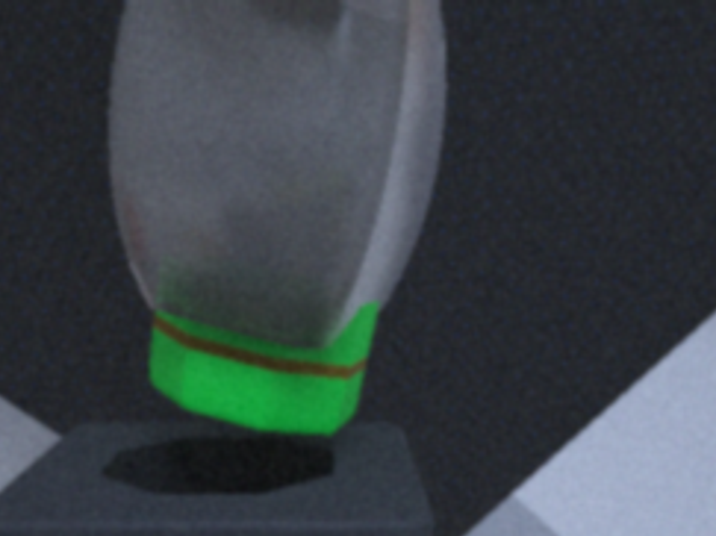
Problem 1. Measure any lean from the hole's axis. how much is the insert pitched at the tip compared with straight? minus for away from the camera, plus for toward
-2°
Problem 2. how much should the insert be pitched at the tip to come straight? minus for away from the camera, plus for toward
+2°
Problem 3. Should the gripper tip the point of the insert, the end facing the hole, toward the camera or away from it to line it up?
Toward the camera
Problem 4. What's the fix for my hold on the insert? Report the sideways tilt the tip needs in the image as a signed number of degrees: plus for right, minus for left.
12°
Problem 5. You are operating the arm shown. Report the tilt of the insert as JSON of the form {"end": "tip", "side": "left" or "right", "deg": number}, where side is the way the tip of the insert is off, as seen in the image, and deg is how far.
{"end": "tip", "side": "left", "deg": 12}
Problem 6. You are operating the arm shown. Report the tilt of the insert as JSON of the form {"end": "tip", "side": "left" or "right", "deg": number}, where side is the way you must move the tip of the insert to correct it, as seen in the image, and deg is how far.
{"end": "tip", "side": "right", "deg": 12}
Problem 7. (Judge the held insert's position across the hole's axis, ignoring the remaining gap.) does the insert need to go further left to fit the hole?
yes
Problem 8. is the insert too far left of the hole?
no
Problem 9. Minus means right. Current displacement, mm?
-2.9 mm
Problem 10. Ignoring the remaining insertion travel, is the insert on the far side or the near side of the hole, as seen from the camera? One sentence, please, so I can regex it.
It is on the far side.
